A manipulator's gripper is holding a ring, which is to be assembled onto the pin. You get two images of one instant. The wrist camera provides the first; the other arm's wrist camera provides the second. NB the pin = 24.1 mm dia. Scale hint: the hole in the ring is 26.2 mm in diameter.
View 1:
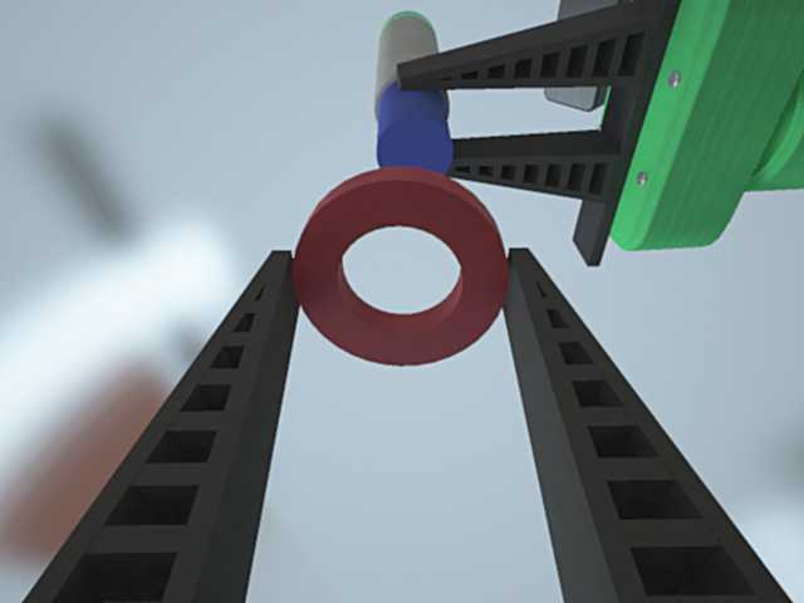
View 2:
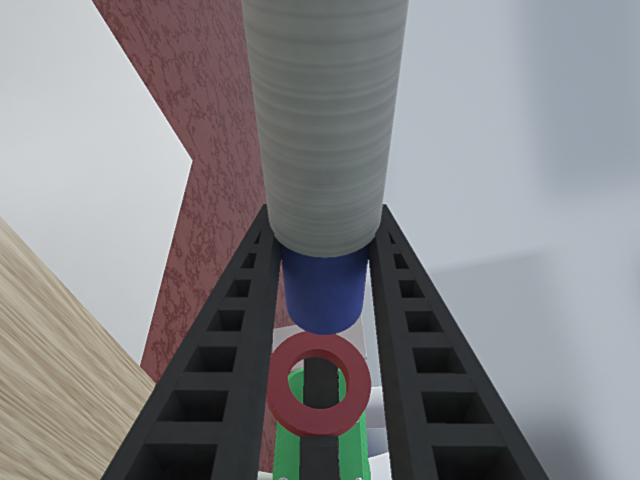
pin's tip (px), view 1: [414, 154]
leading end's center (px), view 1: [401, 265]
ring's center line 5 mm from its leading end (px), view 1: [400, 276]
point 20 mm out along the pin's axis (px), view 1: [416, 185]
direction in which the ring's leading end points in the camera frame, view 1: [0.05, -0.55, 0.84]
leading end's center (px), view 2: [319, 377]
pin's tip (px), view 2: [324, 301]
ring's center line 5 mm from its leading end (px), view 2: [317, 382]
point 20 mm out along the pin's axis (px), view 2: [324, 336]
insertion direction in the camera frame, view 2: [-0.01, -0.71, -0.71]
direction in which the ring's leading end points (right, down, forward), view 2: [0.13, -0.66, -0.74]
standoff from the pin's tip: 59.7 mm
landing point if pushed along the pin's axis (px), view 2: [317, 290]
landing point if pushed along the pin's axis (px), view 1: [399, 147]

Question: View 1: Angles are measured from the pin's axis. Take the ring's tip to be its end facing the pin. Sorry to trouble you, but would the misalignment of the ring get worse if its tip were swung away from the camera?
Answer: Yes

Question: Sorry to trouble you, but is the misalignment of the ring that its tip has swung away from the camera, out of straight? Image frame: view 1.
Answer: Yes

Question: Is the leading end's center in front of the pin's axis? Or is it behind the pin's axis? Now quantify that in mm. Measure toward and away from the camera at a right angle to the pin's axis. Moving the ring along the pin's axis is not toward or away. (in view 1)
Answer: 2.5 mm in front

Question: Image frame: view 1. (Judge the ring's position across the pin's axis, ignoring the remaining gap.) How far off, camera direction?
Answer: 2.5 mm too close to the camera.

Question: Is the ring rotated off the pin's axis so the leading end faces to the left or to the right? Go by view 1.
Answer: right

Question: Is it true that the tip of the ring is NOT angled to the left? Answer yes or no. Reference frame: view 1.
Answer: yes

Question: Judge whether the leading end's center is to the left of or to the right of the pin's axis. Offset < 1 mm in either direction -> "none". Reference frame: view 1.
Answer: left

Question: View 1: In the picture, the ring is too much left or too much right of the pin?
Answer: Too much left
